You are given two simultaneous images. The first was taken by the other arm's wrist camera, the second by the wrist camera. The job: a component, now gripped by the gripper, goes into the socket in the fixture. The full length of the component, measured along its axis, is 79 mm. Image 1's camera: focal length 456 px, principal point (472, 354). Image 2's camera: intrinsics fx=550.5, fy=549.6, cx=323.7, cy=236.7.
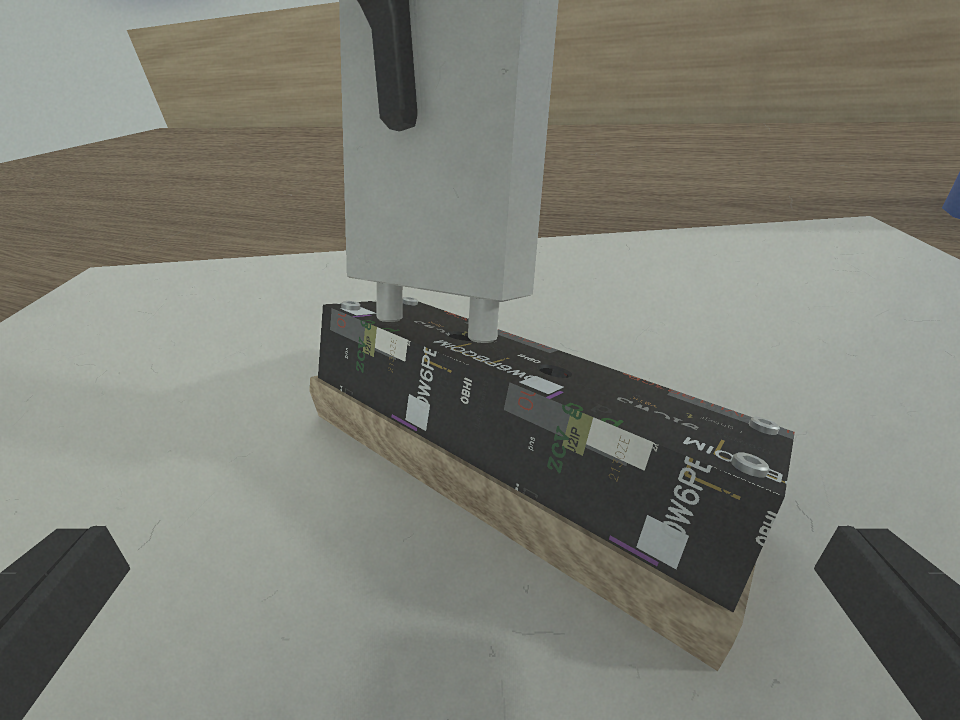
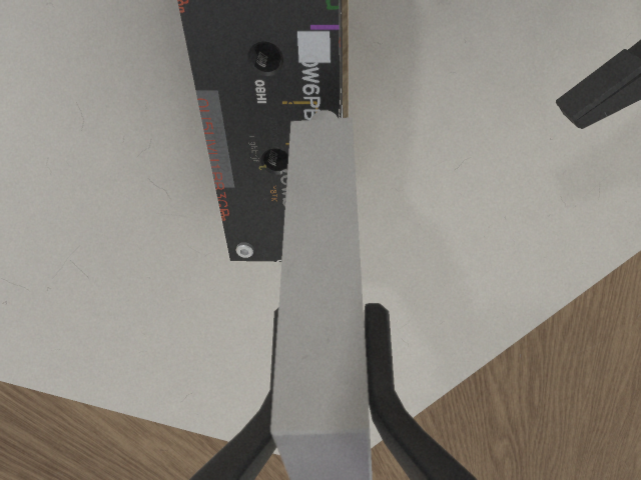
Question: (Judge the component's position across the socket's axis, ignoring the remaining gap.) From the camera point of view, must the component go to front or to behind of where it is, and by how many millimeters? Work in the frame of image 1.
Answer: To behind, 4 mm
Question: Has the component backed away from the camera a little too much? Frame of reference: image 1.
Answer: No
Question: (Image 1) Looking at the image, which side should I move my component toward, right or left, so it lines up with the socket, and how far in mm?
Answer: Right, 19 mm
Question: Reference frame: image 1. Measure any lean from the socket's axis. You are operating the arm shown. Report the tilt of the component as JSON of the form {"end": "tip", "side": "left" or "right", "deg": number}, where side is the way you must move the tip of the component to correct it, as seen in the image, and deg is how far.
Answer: {"end": "tip", "side": "left", "deg": 6.8}
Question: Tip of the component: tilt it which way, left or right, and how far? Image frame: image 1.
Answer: 6.8° to the left
